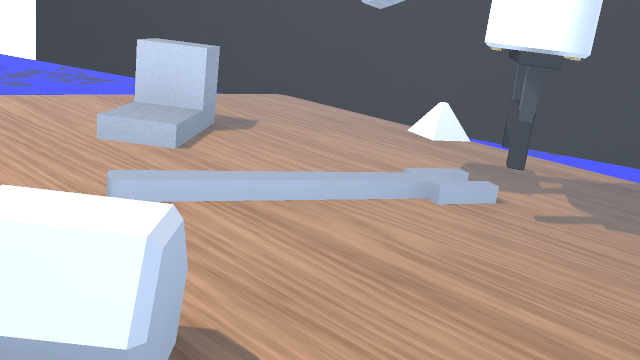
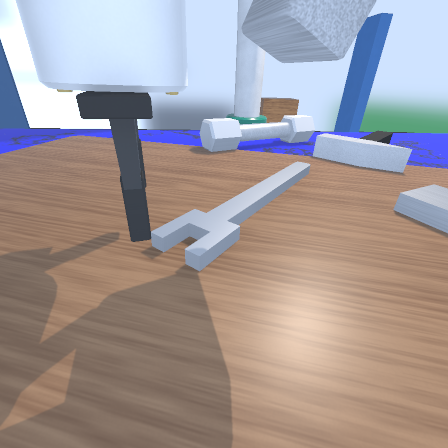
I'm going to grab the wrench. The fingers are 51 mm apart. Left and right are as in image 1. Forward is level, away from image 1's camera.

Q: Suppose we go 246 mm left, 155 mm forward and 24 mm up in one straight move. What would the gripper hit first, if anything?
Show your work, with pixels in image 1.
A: Path of the gripper's tip: (511, 156) to (144, 45)
Height above the table: 28 mm to 52 mm
After 247 mm, a finger hits the stepped solid steel block at (165, 43).
Answer: The stepped solid steel block
